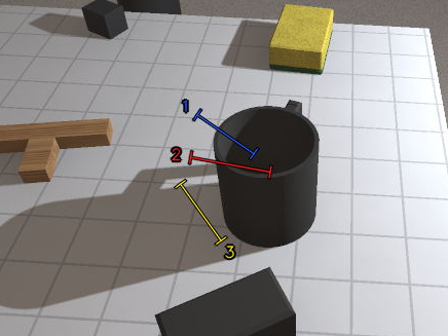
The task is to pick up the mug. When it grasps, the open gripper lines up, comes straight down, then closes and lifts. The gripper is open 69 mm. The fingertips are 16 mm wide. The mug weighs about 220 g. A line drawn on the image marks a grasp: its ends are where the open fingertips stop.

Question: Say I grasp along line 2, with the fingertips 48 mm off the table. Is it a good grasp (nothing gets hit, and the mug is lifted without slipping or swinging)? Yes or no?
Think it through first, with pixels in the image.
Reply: Open fingertips: (190, 157) and (270, 172)
Way in: clear.
The fingers overlap it by 37 mm from their tips.
Width at the pads: 3 mm
Once gripped, the pads press on it head-on.
Weight: about 220 g
Center of mass: (271, 177), 39 mm horizontally from the middle of where it's gripped
The pads can hold that.
Answer: Yes
